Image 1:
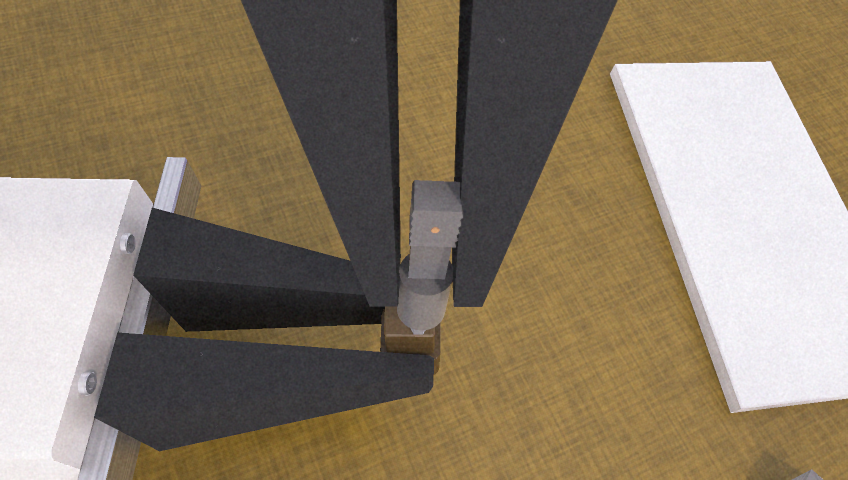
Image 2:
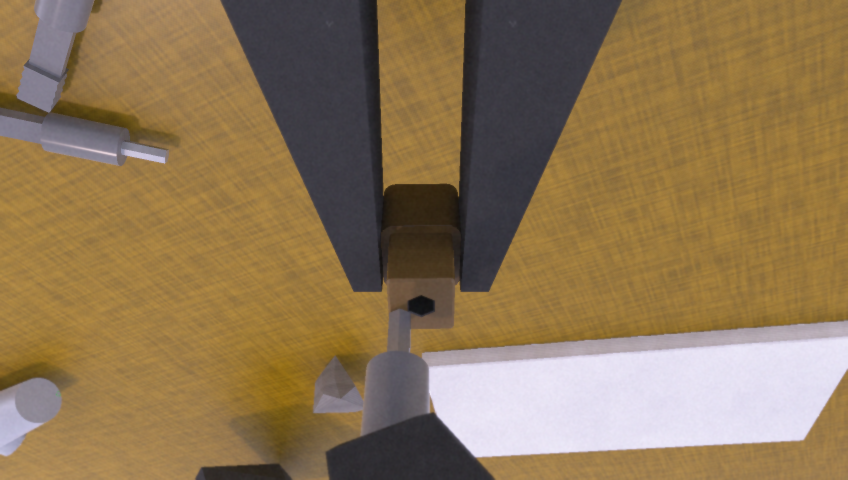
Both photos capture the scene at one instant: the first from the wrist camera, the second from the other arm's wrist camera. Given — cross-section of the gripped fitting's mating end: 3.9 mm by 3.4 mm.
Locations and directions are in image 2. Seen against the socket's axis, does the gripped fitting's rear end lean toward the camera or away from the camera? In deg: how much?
Away, 3°
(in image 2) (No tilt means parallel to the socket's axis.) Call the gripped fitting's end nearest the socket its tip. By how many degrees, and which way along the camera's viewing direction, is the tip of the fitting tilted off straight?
3° toward the camera
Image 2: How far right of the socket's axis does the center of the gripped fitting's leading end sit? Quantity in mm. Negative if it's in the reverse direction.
-3
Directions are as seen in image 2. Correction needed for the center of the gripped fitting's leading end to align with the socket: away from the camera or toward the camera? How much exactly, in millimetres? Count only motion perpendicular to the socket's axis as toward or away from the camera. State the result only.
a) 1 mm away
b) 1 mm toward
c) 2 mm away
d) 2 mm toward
d
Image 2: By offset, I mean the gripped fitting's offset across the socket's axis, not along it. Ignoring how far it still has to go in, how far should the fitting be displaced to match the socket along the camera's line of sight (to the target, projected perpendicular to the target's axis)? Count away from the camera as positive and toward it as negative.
-2 mm
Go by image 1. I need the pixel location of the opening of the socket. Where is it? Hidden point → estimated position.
(409, 313)
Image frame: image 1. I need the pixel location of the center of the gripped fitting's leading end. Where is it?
(418, 327)
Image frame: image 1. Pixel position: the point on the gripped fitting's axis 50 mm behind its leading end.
(436, 207)
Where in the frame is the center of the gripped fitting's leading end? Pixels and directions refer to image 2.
(400, 316)
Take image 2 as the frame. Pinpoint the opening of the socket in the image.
(421, 306)
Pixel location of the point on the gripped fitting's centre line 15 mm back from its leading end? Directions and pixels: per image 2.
(396, 397)
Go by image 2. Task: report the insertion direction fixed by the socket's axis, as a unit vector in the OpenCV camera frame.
[0.00, -0.64, 0.77]
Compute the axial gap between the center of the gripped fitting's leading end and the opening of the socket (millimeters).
0 mm
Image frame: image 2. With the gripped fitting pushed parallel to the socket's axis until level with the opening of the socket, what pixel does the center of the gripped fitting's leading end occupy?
(400, 315)
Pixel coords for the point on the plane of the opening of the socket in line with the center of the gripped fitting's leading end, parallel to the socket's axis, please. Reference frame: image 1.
(418, 328)
